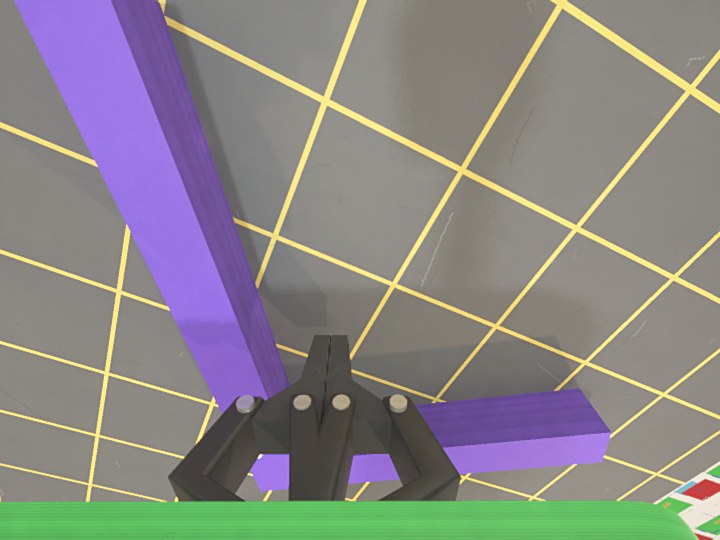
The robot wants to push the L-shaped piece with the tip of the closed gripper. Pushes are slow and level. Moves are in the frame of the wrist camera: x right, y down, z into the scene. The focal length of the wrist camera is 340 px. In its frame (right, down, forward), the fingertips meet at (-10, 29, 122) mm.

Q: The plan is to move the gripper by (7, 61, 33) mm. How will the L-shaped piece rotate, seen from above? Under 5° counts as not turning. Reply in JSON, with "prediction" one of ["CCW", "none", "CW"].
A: {"prediction": "none"}
